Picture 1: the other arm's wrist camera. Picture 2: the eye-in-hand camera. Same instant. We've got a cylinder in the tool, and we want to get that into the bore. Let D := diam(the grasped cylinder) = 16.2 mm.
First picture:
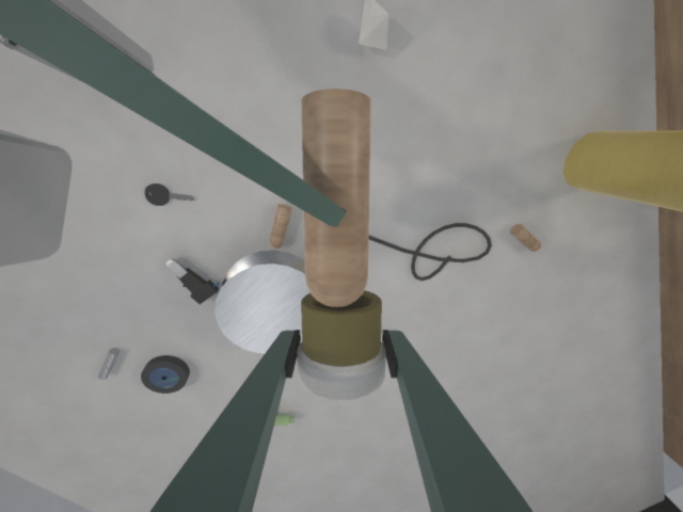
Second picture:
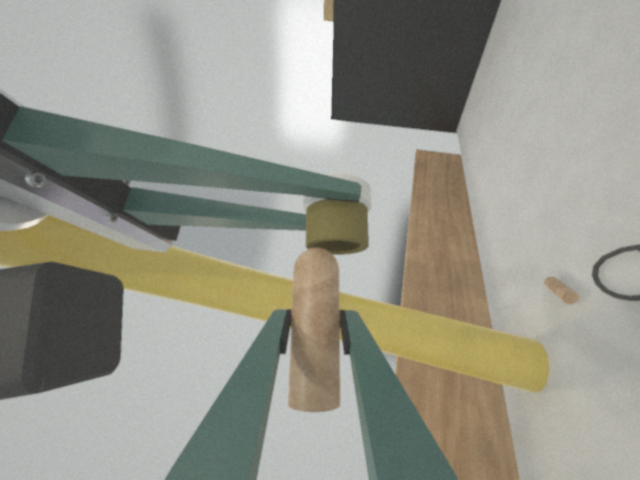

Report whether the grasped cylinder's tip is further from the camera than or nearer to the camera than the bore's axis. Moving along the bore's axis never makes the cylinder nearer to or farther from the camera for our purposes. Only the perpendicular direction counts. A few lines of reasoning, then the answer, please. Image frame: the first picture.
The first picture: tip at [336, 304], bore at [341, 298]
The second picture: tip at [316, 248], bore at [336, 247]
Let g be the gap along the axis, d the offset away from the first picture's camera, and s the offset to the right in the first picture
s ≈ -1.3 mm
In the first picture it looks -1.6 mm out along the axis: 0.95 g + 0.31 d = -1.6
In the second picture it looks -7.3 mm across the axis (right is positive): 1.0 d - 0.07 s = -7.3
Solving: g = 0.7 mm, d = -7.4 mm
Answer: nearer
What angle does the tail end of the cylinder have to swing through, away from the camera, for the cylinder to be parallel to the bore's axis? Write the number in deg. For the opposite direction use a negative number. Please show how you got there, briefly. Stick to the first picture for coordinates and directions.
If it were straight, the cylinder would be seen about 70° from end-on
It's seen about 70° from end-on
Its tail end leans 70 - 70 = 0°
Answer: 0
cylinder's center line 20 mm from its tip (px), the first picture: [336, 228]
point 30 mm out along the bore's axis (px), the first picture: [341, 192]
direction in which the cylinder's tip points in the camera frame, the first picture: [0.00, 0.98, 0.17]
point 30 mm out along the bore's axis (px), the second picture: [337, 334]
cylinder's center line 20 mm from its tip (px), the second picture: [315, 305]
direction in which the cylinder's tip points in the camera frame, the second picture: [0.01, -0.96, 0.29]
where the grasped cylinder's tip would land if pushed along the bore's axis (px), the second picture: [316, 246]
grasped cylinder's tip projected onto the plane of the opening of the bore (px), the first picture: [336, 307]
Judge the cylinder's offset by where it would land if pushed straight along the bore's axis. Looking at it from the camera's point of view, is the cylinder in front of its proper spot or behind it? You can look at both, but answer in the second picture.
front
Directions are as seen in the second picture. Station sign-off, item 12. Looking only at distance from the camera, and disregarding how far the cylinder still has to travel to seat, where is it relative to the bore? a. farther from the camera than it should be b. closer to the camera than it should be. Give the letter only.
b
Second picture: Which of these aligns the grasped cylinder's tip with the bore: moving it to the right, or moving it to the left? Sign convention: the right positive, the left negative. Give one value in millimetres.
7.3
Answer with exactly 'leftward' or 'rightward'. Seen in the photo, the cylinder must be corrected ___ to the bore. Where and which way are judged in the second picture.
rightward
